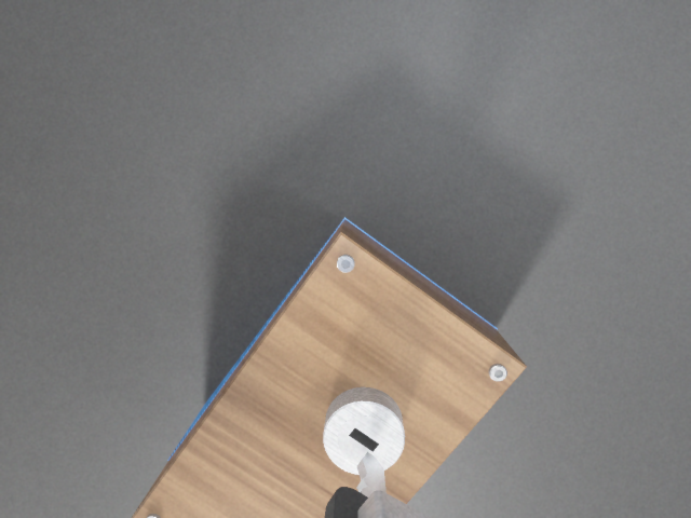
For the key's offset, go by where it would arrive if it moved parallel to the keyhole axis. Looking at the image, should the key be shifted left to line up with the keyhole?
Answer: Yes
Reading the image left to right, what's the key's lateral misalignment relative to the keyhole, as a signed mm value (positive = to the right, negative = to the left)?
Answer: +1.0 mm
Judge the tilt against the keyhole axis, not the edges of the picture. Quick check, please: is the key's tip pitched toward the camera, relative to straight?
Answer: No
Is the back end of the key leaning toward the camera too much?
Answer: Yes
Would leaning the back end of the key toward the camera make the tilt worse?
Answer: Yes
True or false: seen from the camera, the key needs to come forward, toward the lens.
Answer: True
